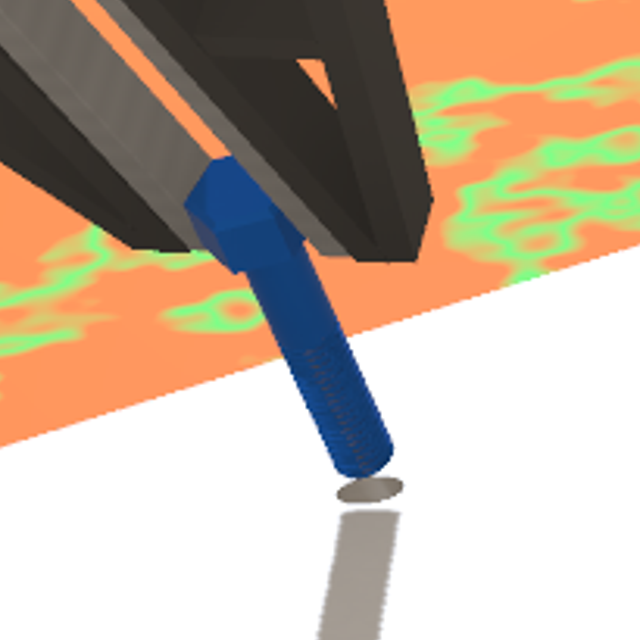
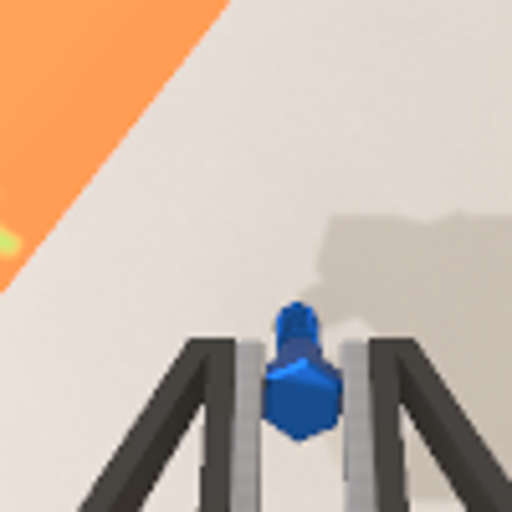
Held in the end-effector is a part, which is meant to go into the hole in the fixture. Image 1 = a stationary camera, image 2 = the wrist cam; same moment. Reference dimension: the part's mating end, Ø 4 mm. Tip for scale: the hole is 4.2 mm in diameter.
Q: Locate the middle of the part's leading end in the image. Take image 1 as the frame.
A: (364, 456)
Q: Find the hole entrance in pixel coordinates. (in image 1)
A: (369, 490)
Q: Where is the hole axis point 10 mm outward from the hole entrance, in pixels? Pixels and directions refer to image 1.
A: (347, 341)
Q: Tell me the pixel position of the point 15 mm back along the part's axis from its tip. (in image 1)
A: (288, 290)
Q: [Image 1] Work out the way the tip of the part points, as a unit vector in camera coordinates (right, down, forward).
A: [0.18, 0.69, 0.70]
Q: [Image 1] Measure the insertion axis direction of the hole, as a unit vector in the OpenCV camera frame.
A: [0.08, 0.93, 0.36]
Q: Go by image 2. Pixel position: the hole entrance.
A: (297, 326)
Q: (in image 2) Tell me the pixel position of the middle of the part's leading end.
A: (297, 322)
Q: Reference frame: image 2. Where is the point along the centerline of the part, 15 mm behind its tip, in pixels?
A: (300, 370)
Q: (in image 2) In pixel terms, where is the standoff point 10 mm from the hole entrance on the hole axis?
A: (297, 308)
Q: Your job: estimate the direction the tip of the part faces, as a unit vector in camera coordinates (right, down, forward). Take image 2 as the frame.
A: [-0.01, -0.16, 0.99]
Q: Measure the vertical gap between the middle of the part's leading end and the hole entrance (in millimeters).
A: 2
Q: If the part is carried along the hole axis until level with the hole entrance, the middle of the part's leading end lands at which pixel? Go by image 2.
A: (297, 326)
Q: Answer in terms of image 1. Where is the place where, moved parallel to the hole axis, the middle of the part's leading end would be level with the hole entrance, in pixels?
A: (369, 490)
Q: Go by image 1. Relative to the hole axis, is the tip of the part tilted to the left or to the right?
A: Right
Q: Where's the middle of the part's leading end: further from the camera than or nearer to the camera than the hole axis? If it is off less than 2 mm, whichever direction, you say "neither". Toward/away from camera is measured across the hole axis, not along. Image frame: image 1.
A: neither
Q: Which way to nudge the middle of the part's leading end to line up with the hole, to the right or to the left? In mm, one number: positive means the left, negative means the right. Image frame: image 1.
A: 0
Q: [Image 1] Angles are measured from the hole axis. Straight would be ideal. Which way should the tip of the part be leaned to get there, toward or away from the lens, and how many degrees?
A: Toward the lens, 22°
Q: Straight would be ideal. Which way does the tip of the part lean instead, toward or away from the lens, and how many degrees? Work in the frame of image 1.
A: Away from the lens, 22°
